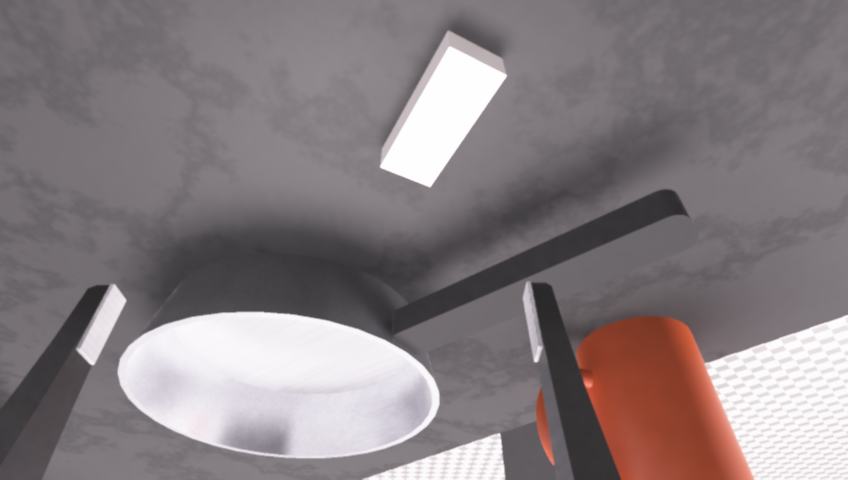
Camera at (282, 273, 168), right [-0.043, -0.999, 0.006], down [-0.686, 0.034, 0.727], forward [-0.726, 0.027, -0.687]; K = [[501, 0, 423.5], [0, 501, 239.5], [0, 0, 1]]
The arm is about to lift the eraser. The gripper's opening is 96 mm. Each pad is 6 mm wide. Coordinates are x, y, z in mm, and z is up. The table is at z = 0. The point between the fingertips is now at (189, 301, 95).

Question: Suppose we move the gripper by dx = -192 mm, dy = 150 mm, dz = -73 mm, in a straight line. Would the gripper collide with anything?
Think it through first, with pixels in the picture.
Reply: Path of the gripper's tip: (322, 290) to (157, 393)
Height above the table: 95 mm to 22 mm
Nothing is in the way.
Answer: No.
